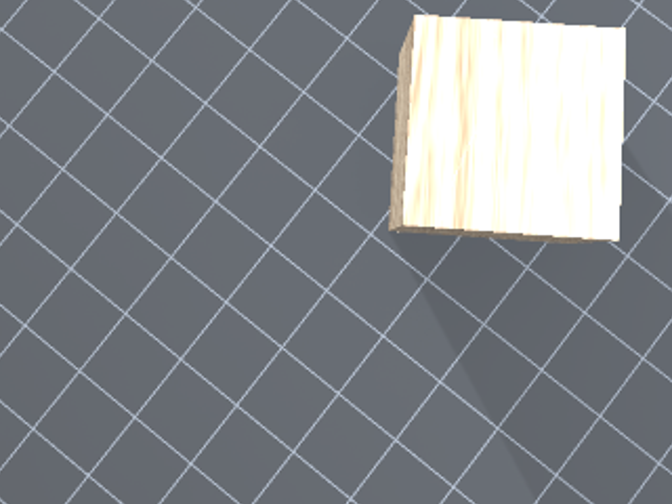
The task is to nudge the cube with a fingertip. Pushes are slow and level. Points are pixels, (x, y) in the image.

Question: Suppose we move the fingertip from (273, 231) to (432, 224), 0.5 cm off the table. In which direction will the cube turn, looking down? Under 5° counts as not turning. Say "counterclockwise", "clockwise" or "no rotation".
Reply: counterclockwise
